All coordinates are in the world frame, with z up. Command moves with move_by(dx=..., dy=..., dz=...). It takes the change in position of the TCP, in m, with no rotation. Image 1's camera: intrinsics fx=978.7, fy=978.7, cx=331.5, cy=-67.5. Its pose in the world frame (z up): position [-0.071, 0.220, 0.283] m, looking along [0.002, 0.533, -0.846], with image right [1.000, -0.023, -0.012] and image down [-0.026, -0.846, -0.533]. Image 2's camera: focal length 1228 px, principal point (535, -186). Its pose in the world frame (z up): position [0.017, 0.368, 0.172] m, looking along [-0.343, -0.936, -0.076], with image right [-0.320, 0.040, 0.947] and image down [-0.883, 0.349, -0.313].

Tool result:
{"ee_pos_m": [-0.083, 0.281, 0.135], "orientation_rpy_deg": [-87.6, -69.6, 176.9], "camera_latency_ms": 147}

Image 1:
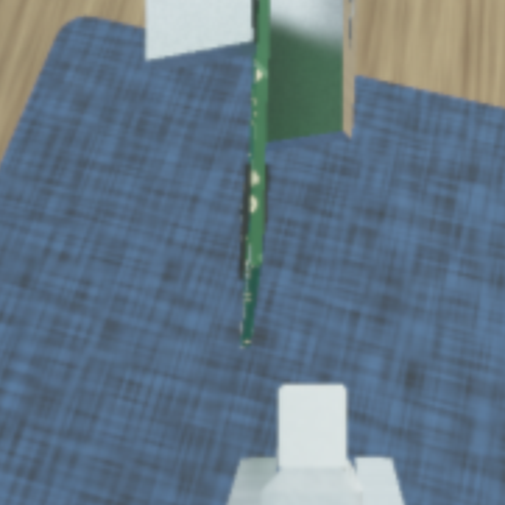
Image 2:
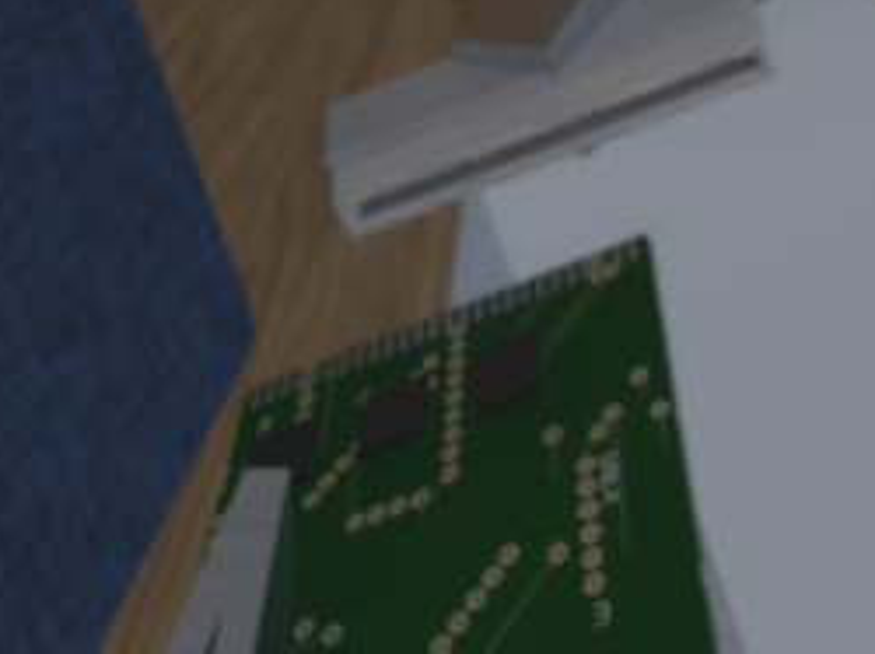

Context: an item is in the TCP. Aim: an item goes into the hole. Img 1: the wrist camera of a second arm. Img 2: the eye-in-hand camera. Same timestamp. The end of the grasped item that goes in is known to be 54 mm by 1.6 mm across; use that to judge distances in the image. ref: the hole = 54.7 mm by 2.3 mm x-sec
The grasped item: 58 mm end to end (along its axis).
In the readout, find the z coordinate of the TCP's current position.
0.135
